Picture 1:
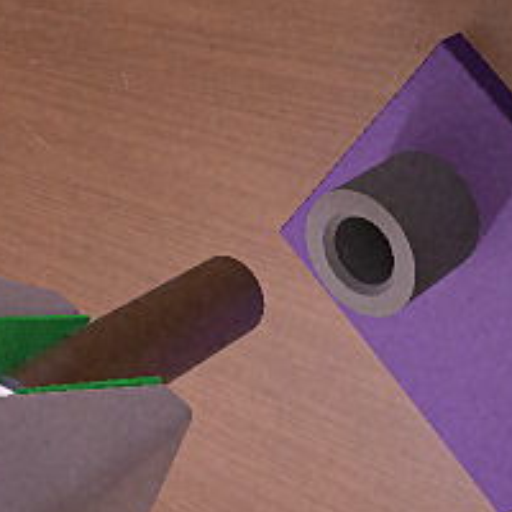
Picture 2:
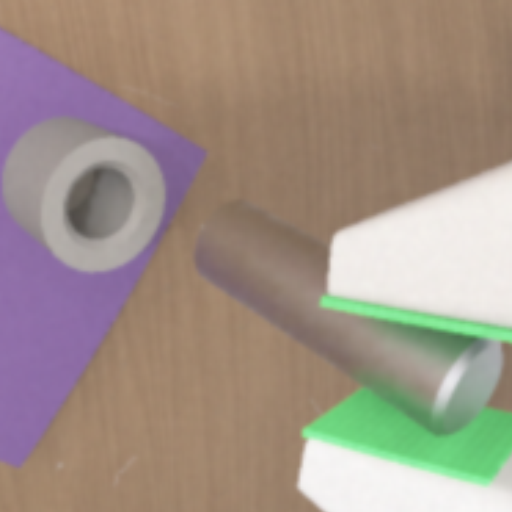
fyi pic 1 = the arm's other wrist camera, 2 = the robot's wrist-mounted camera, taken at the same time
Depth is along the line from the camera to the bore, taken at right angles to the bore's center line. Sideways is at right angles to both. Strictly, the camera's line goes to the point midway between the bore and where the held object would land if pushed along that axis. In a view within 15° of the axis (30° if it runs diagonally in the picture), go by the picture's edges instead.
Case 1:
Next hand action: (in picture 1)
Swing the grasped dowel's back end 10.1 degrees to the far side, pivoting on its leading end. Move the grasped dowel 4.5 mm toward the bottom of the picture and 2.4 mm to the far side. Then guide it straight in.
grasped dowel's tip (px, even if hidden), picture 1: (233, 292)
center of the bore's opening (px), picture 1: (358, 254)
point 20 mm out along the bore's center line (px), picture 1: (264, 314)
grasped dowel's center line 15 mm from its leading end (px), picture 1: (157, 337)
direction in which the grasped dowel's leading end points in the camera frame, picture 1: [0.62, -0.34, 0.71]
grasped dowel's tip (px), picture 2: (224, 238)
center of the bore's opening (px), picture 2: (104, 205)
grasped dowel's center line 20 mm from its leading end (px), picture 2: (340, 308)
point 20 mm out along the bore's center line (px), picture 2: (172, 248)
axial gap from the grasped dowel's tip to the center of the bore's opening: 24.1 mm
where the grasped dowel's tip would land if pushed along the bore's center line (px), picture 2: (134, 189)
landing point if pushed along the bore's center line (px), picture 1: (351, 221)
